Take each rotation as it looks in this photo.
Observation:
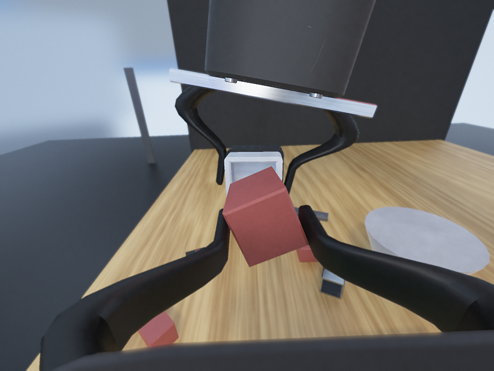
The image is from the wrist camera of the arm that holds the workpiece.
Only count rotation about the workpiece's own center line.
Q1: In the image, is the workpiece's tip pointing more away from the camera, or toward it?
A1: away

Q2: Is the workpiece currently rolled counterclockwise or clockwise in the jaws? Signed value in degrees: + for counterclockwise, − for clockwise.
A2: 21
